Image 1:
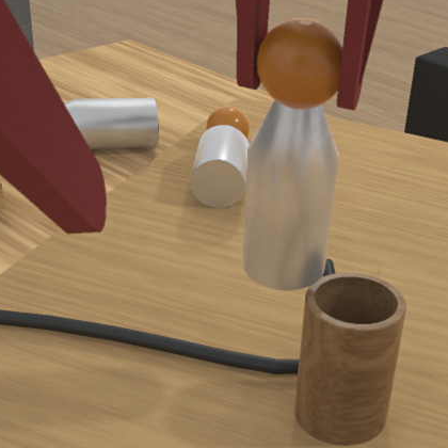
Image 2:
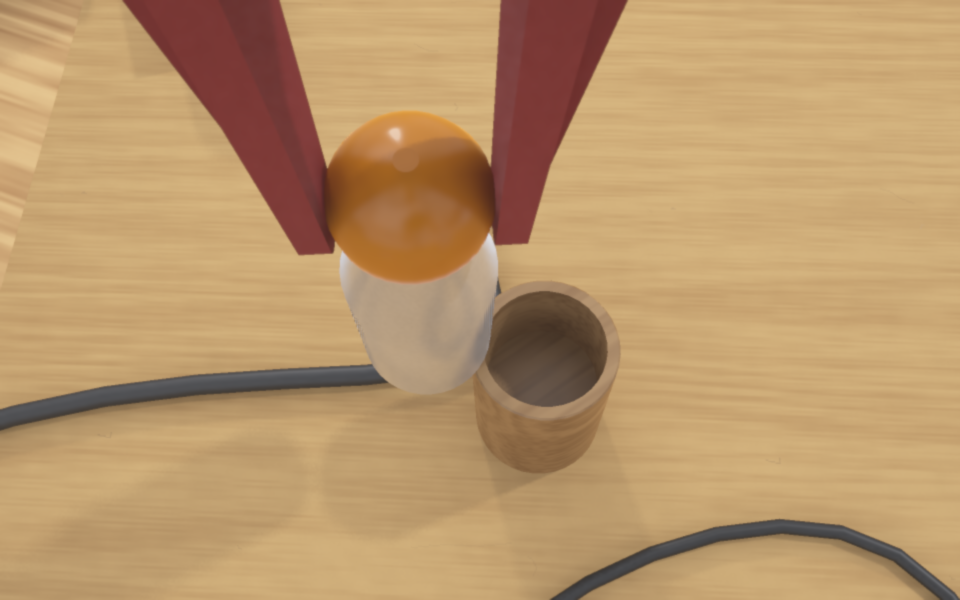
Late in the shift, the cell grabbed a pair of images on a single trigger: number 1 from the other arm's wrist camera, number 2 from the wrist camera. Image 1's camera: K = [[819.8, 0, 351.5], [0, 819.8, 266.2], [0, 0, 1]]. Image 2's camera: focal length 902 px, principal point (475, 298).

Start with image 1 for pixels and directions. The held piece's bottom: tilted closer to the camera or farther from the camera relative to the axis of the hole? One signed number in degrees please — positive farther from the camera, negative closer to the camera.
7
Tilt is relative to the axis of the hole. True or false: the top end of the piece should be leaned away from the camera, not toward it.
True
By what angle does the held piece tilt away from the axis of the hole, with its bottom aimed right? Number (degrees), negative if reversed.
-1
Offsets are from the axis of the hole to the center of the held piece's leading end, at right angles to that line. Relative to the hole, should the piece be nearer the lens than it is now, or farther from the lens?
Nearer
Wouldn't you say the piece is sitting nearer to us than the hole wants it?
No
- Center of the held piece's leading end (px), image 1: (283, 264)
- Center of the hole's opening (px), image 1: (356, 299)
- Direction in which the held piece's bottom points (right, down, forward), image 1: [-0.12, 0.77, 0.62]
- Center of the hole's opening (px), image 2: (545, 347)
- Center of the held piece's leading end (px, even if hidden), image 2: (427, 333)
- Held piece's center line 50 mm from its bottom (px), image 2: (417, 252)
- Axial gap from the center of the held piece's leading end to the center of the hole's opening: 0.0061 m
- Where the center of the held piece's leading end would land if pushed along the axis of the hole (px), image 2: (429, 343)
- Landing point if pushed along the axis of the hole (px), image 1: (282, 280)
